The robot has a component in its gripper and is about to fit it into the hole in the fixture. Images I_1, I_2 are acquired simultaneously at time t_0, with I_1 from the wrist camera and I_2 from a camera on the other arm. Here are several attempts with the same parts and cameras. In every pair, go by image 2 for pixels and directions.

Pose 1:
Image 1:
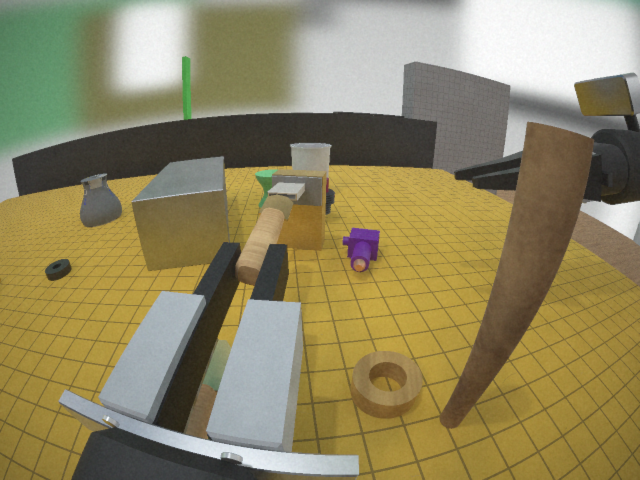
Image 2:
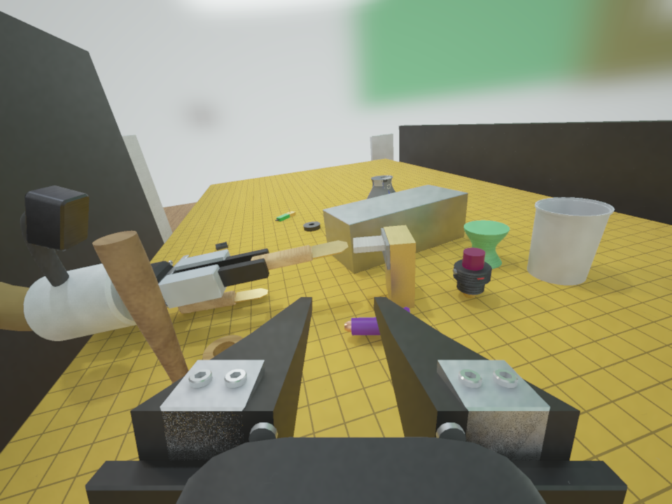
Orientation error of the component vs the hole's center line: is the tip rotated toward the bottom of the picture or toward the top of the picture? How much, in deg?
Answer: 7 deg up

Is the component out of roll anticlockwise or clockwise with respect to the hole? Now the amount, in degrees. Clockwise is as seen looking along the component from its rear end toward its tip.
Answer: 14 deg clockwise

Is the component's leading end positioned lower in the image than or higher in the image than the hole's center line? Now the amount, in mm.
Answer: 0.9 mm higher

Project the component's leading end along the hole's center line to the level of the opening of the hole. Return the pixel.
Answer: (353, 244)

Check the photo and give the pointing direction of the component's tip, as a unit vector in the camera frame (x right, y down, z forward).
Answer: [0.98, -0.21, 0.00]

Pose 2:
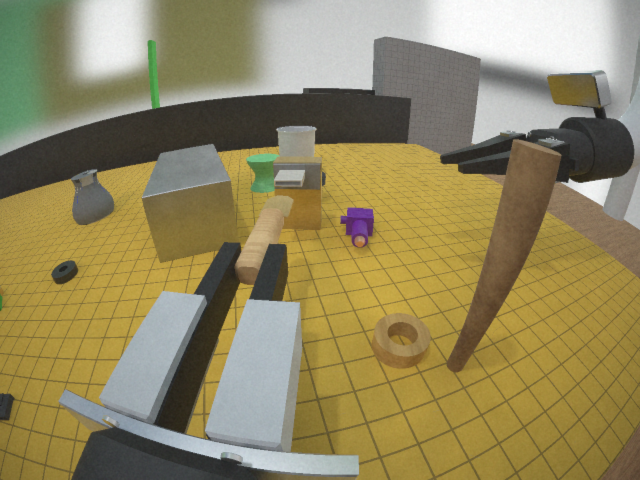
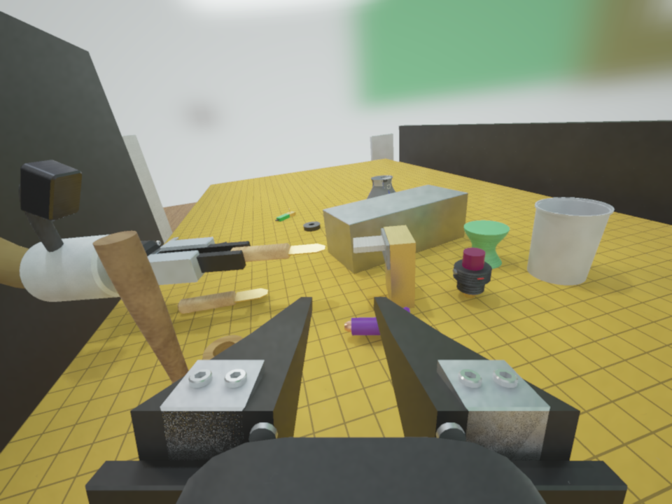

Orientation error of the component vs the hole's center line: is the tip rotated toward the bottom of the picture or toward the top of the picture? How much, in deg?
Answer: 0 deg

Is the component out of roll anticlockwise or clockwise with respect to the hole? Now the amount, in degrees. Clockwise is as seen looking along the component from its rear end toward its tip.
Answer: 0 deg

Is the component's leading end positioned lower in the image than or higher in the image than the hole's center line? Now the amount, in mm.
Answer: 0.0 mm

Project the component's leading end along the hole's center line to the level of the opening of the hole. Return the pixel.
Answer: (353, 245)

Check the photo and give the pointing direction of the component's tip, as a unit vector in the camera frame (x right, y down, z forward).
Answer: [0.99, -0.08, -0.07]

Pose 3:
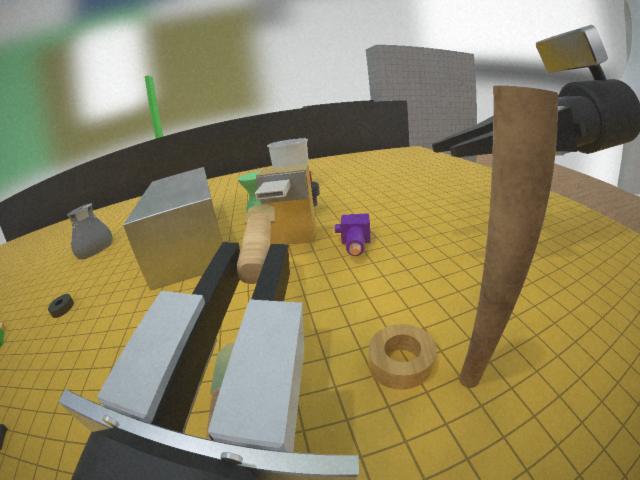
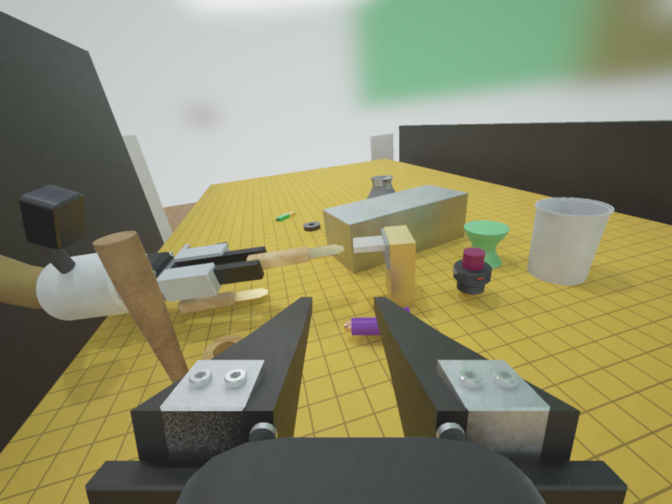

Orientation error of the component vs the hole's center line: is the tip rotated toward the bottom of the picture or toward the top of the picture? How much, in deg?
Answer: 4 deg up

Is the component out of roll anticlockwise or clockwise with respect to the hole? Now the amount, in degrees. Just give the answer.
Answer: 7 deg clockwise

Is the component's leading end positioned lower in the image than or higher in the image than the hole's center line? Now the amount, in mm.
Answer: 2.2 mm lower

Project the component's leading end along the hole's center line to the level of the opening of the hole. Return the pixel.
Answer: (353, 247)

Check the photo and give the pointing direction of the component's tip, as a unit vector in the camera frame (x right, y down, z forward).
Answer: [0.98, -0.16, 0.10]

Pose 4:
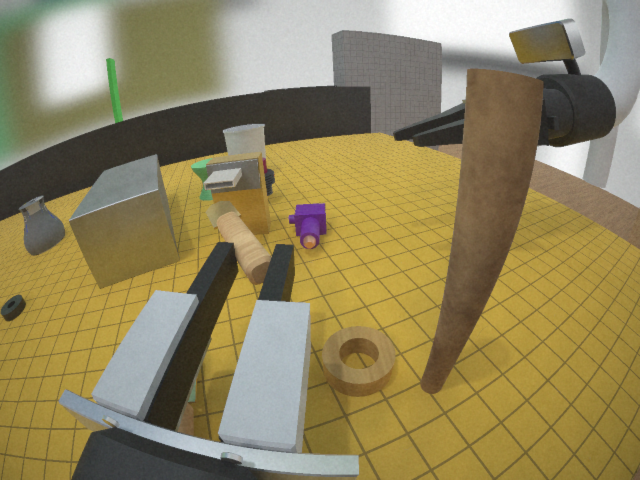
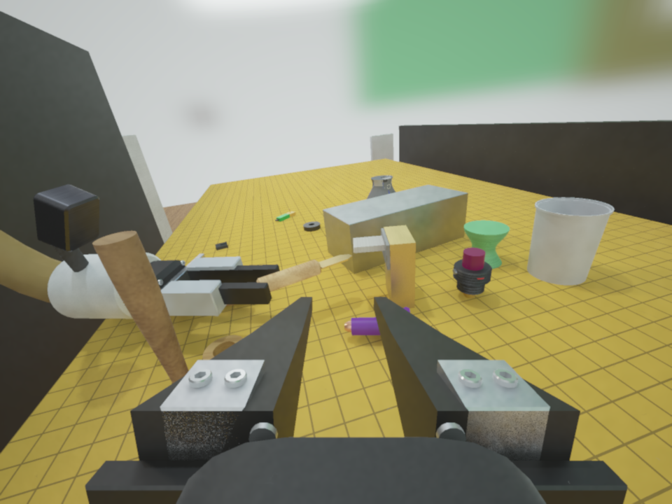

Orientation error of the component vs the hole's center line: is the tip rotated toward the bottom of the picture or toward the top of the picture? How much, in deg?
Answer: 13 deg up

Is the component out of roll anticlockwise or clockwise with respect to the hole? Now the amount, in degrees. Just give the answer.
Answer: 9 deg anticlockwise

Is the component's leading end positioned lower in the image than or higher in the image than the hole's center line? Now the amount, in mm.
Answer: 9.7 mm lower

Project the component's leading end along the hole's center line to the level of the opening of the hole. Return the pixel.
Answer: (354, 254)

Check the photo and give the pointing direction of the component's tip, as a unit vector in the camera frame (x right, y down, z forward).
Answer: [0.89, -0.30, 0.35]

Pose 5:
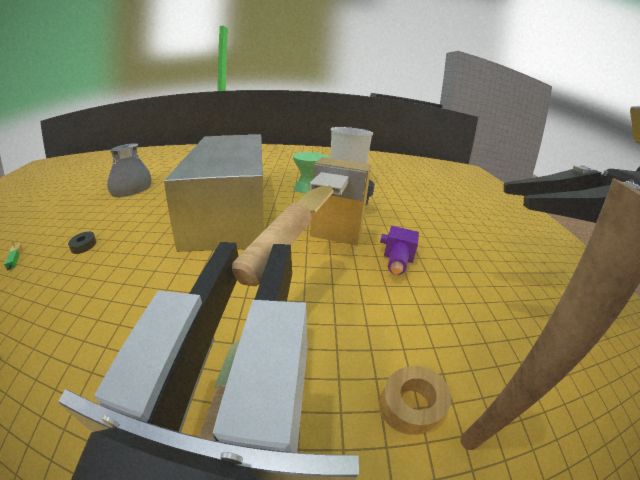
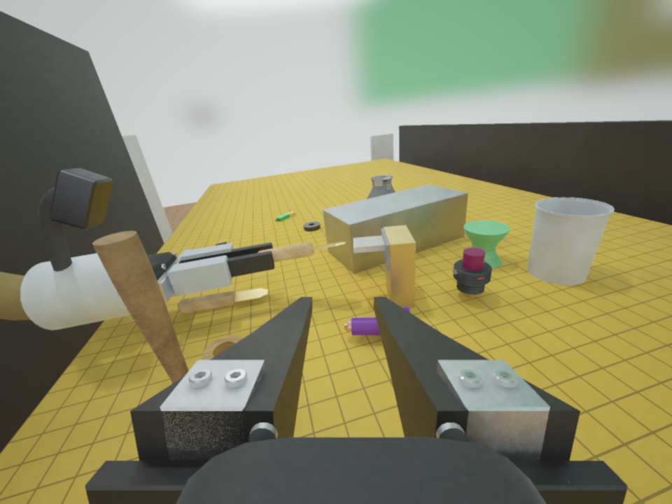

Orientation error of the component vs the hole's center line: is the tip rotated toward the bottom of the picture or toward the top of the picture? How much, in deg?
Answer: 5 deg up

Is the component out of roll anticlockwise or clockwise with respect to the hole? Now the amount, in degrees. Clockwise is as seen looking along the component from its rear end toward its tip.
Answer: 18 deg anticlockwise

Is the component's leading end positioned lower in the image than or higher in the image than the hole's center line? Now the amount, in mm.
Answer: 3.5 mm higher

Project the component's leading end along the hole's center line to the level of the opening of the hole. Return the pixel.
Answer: (353, 241)

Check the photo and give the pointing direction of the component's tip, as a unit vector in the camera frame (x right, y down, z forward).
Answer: [0.95, -0.16, -0.27]

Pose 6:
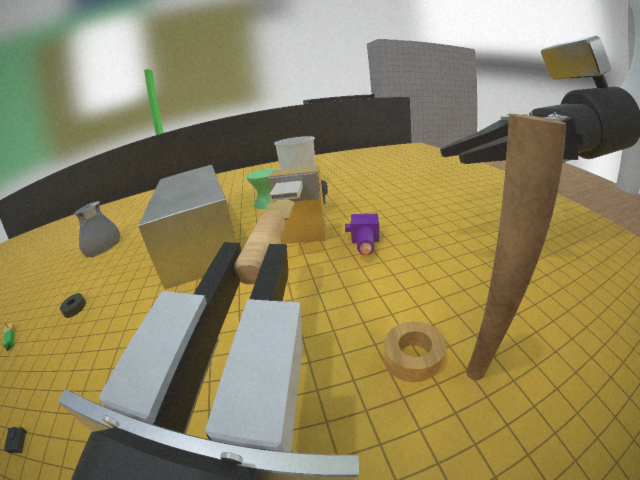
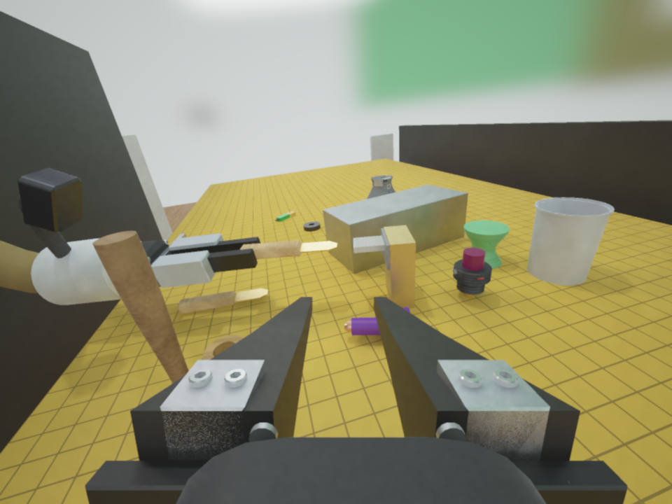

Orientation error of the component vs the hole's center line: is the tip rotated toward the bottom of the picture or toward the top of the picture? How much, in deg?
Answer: 0 deg

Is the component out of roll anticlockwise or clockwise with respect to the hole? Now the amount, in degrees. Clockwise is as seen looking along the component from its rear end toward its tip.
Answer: 1 deg clockwise

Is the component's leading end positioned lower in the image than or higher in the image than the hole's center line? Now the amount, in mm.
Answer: 1.4 mm higher

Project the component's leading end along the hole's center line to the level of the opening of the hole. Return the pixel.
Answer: (353, 243)

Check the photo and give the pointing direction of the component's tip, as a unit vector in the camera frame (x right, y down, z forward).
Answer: [0.99, -0.08, -0.07]
